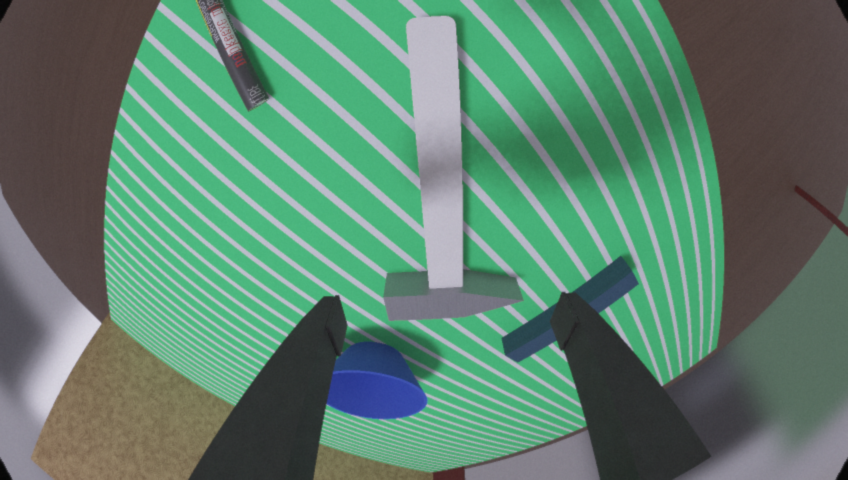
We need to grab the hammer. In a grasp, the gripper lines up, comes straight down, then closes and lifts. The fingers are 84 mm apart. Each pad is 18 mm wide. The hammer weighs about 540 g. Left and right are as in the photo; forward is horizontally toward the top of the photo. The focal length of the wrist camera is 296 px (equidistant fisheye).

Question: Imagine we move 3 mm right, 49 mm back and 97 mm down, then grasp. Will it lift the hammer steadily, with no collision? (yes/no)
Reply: yes

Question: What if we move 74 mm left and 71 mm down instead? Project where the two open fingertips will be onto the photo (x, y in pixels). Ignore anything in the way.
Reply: (259, 219) and (386, 216)

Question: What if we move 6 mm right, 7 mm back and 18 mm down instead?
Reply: (366, 290) and (549, 287)

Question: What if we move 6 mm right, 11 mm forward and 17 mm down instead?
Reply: (362, 261) and (561, 259)

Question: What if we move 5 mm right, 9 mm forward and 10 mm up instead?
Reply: (348, 315) and (582, 309)
